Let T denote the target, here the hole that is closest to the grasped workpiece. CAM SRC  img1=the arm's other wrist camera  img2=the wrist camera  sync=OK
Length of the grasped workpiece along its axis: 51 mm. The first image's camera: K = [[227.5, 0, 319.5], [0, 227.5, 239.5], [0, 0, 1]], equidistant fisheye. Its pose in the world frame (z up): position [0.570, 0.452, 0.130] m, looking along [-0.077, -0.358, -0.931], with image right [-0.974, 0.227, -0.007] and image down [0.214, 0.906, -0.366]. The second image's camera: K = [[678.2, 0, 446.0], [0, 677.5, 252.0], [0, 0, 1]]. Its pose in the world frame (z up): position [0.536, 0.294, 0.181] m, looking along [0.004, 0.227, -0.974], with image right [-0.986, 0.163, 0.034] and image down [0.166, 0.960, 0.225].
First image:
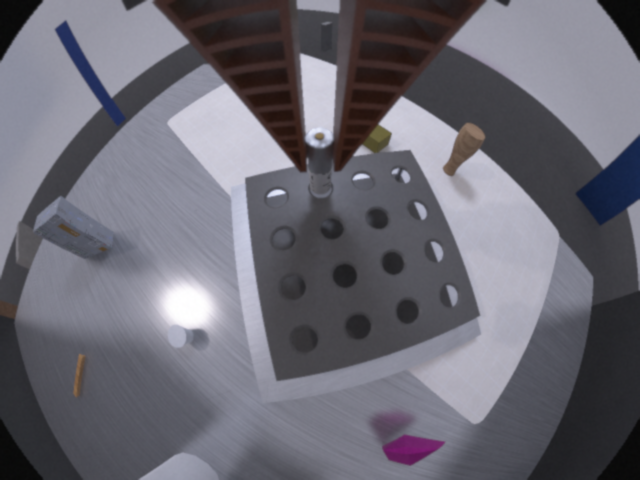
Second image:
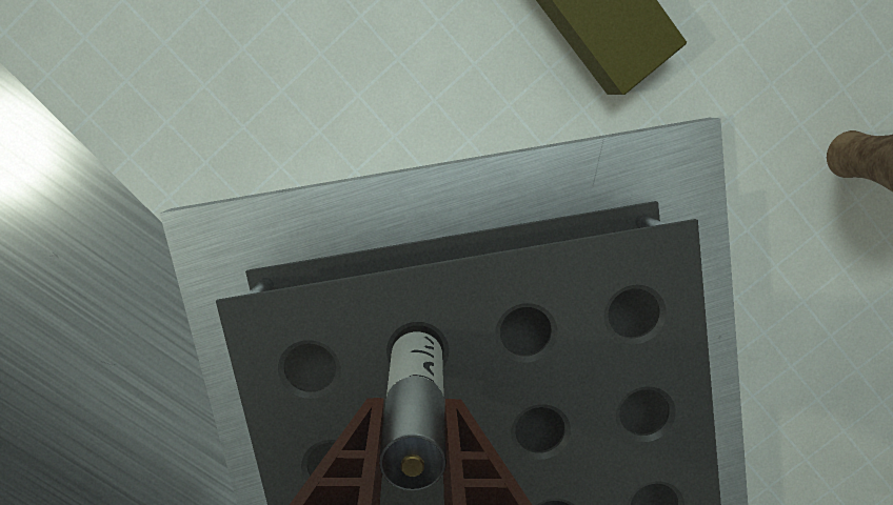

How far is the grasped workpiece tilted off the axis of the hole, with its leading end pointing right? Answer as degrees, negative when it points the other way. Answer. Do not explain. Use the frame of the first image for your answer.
0
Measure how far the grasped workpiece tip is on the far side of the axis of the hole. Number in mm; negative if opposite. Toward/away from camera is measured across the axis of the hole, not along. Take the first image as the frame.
0.1
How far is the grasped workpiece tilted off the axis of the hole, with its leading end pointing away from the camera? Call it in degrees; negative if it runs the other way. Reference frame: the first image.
6
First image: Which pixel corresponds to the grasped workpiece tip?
(320, 185)
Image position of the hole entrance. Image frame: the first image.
(320, 187)
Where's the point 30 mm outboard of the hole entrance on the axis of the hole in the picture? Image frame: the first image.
(320, 159)
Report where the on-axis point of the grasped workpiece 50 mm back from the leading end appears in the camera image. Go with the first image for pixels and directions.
(319, 137)
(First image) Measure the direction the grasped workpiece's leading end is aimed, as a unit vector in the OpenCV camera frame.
[0.01, 0.27, 0.96]
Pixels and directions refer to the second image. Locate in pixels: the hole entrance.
(417, 351)
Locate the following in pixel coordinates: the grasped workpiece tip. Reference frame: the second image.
(416, 354)
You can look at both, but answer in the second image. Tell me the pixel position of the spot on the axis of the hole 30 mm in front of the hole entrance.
(416, 396)
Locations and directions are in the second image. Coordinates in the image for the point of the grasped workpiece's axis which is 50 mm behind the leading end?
(412, 463)
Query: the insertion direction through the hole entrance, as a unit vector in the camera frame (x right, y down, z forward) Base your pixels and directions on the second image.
[-0.03, -0.22, 0.97]
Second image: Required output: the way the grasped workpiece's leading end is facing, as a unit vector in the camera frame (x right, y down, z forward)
[-0.02, -0.32, 0.95]
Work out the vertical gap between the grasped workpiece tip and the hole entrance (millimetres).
2.6 mm
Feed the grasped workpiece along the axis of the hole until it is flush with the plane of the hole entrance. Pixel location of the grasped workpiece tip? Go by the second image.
(417, 351)
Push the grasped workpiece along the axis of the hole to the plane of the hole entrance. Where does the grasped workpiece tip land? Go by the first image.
(320, 187)
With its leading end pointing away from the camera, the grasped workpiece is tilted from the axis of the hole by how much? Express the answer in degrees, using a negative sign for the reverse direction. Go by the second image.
-6
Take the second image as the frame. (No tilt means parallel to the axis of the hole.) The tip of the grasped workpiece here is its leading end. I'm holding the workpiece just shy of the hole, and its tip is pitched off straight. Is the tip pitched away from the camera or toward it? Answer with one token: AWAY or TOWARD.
TOWARD
